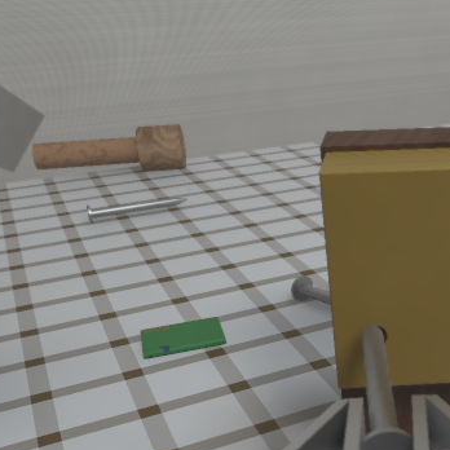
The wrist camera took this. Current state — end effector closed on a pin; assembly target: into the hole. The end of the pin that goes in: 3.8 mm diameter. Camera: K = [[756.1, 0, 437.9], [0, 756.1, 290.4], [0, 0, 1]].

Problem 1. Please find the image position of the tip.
(370, 322)
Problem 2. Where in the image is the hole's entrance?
(375, 336)
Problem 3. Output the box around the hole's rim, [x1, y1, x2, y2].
[363, 325, 387, 347]
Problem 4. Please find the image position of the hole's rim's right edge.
(387, 337)
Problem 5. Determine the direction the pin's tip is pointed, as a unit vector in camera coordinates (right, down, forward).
[-0.14, -0.38, 0.92]
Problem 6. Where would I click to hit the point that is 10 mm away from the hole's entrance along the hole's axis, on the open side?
(374, 362)
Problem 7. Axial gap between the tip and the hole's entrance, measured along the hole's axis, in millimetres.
1.3 mm
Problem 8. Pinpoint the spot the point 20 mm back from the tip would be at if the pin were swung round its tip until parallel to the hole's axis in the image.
(366, 376)
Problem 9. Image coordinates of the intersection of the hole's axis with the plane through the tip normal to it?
(375, 339)
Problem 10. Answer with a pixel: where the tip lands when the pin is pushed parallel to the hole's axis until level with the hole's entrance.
(370, 319)
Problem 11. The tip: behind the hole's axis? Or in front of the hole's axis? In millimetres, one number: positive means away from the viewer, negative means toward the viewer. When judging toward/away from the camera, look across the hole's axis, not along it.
-3.4
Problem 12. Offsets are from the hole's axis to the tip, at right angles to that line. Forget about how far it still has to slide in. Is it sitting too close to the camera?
Yes
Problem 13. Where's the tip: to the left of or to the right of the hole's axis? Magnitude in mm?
left, 1.1 mm
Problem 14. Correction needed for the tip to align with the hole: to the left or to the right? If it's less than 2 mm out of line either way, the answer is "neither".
neither
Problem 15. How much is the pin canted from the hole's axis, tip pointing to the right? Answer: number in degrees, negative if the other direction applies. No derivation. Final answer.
-4.6
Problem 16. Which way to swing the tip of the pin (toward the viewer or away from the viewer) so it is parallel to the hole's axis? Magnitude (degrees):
toward, 0.7°
